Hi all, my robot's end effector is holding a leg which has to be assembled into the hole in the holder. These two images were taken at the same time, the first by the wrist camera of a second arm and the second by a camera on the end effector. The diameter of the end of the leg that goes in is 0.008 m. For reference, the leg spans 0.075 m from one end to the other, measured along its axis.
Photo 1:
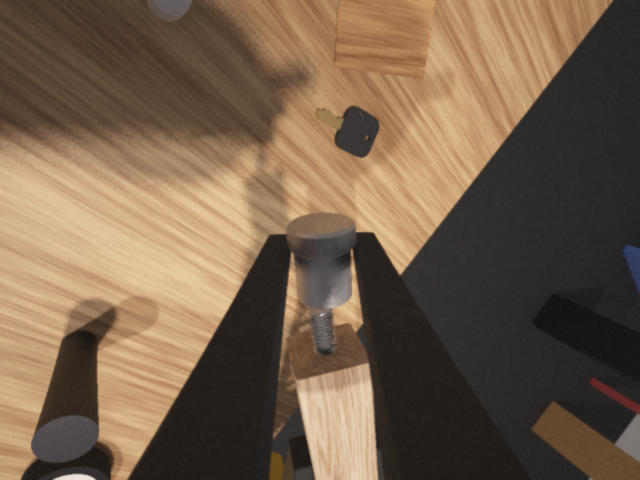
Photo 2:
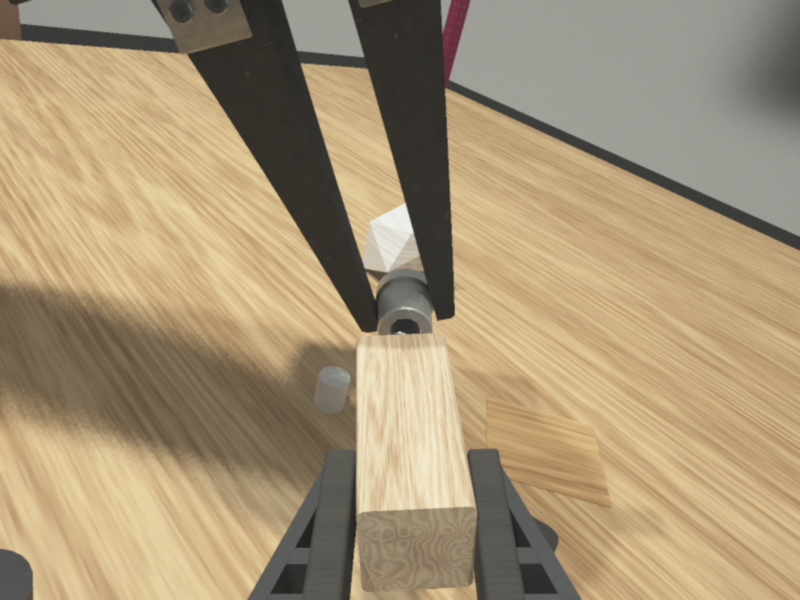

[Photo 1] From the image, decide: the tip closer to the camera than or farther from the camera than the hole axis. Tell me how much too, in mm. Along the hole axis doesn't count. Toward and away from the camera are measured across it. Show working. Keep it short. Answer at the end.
Photo 1: tip at x=319, y=308, hole at x=324, y=294
Photo 2: tip at x=399, y=342, hole at x=405, y=331
Let g be the gap along the axis, d the offset away from photo 1's camera, and s the offset to the right in photo 1
s ≈ -1.8 mm
In photo 1 it looks 4.1 mm out along the axis: 0.86 g - 0.51 d = 4.1
In photo 2 it looks 3.4 mm out along the axis: 0.55 g + 0.82 d - 0.17 s = 3.4
Solving: g = 5.0 mm, d = 0.4 mm
So: Farther, 0.4 mm
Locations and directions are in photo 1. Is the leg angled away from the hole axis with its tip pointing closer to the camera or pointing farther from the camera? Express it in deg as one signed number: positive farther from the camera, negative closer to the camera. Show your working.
Tip at x=319, y=308
50 mm back along its center line: x=336, y=427
If it were straight, that would be at x=327, y=423
The difference has a component of 5.0 px closer to the camera
At about 2.29 px/mm, that's 5.0 / 2.29 = 2.2 mm
Its tail end leans asin(2.2 / 50) = 3° that way, so its tip points farther from the camera
So: 3
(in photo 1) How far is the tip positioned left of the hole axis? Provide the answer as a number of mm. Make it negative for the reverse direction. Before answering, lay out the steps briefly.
Tip at x=319, y=308, hole at x=324, y=294
Gap along the axis ≈ 5.0 mm
Pushed straight in, it lands at x=318, y=294
Its miss has a component of 5.8 px left
Scale that way ≈ 3.19 px/mm
Offset = 5.8 / 3.19 = 1.8 mm
So: 1.8
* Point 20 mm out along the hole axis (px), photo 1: x=327, y=346
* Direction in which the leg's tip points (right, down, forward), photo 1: [-0.12, -0.93, -0.34]
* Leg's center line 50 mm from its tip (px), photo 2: x=409, y=458
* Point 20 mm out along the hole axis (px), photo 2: x=404, y=371
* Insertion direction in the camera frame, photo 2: [0.01, -0.51, 0.86]
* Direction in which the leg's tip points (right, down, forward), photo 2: [-0.05, -0.46, 0.89]
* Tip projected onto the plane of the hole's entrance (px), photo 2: x=399, y=333
